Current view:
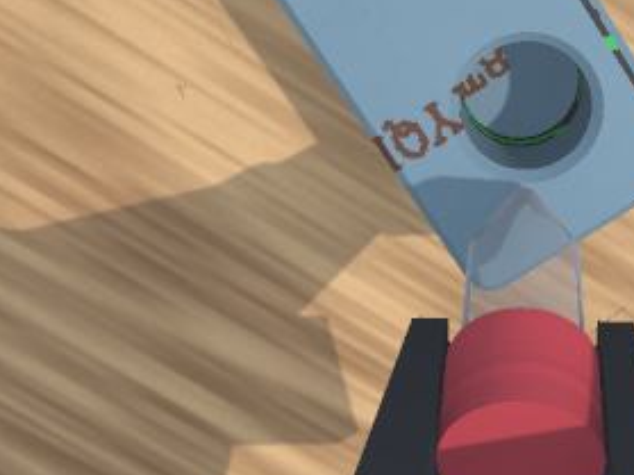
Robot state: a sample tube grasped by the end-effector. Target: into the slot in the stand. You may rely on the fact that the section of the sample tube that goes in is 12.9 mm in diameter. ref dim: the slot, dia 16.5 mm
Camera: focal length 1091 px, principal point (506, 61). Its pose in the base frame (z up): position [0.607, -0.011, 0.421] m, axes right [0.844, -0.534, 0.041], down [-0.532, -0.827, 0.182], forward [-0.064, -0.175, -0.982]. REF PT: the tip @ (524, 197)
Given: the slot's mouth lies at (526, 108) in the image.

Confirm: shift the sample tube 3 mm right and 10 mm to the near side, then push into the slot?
No. Tilt the sample tube's rear end 7.5 degrees right and 18.0 degrees to the near side, pivoting on its tip. Then make that move, and guide it straight in.
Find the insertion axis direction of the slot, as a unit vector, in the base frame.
[0.00, 0.00, -1.00]
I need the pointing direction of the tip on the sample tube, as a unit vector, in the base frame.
[0.23, 0.24, -0.94]
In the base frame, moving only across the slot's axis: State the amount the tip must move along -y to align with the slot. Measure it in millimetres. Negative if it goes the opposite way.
-9
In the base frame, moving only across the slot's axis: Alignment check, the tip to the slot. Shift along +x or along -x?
+x
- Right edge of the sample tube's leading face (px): (537, 196)
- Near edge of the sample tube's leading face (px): (521, 187)
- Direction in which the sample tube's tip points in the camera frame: [0.02, -0.49, 0.87]
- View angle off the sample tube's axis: 36.7 degrees
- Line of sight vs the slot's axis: 13.4 degrees
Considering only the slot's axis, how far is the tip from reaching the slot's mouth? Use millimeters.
Can't tell exactly from nearly end-on: probably 0 to 10 mm. A look from the side would help.
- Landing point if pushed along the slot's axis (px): (523, 192)
